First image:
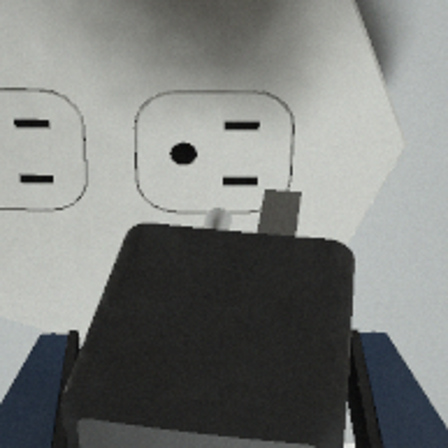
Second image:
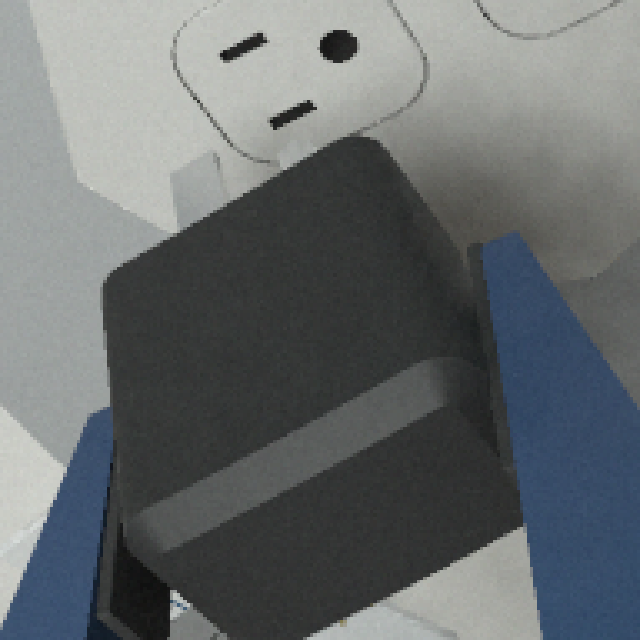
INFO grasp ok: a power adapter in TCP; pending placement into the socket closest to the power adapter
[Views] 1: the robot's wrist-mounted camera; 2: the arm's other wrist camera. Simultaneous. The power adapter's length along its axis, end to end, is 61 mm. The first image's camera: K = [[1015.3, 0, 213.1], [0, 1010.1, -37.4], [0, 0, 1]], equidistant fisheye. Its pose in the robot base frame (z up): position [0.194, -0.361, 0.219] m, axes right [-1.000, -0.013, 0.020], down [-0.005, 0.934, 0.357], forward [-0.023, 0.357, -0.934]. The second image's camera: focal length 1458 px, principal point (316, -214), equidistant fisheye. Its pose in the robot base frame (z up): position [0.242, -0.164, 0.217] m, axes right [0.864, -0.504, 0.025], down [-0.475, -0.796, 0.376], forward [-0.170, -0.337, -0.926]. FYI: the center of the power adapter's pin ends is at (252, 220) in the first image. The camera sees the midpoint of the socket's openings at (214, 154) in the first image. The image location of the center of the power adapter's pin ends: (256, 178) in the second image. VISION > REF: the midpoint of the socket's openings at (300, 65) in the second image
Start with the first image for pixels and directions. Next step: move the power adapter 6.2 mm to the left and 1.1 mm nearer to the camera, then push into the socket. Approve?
Not yet. Tilt the power adapter's back end 9.5° to the right, pivoting on its tip. Then make that move, and slide it straight in.

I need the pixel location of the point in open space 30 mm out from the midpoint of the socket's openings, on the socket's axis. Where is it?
(217, 246)

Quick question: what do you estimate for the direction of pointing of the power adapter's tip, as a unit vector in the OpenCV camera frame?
[0.15, -0.34, 0.93]

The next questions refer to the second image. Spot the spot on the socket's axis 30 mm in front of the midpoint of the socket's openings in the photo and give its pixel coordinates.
(304, 203)

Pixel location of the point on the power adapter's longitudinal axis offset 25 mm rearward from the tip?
(289, 301)

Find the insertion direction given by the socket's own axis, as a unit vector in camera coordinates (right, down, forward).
[-0.02, -0.38, 0.93]

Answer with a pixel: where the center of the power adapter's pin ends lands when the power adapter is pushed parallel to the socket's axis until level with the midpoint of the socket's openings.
(258, 82)

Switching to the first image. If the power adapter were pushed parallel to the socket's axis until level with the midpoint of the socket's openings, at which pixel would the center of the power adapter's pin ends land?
(246, 156)

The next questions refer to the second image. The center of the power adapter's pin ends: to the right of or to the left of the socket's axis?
left

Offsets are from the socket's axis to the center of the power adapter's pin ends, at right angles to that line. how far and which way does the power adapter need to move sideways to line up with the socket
5.7 mm right

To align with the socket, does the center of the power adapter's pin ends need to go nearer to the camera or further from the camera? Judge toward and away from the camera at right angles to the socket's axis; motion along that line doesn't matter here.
nearer

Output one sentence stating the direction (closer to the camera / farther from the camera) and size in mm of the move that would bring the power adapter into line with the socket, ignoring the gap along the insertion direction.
Move it 2.7 mm closer to the camera.
